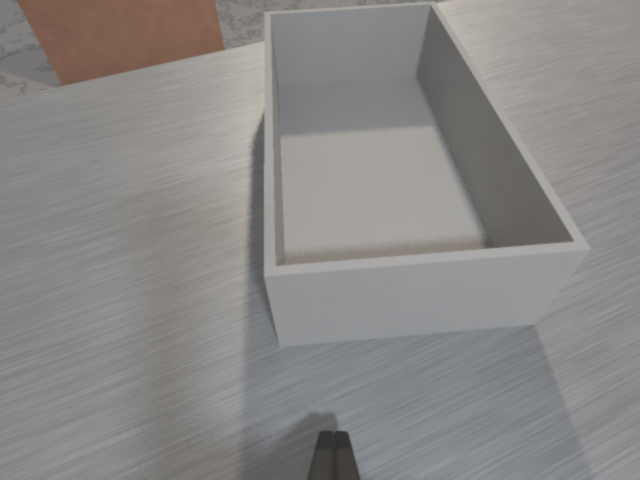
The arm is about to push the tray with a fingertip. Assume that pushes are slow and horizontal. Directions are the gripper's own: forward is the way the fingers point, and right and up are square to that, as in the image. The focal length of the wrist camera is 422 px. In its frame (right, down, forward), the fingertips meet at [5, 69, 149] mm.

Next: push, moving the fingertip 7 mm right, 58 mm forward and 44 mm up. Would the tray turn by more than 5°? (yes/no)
no

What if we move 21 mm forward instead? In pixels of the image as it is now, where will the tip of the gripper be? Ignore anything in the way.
[333, 400]

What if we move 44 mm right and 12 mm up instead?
[461, 407]
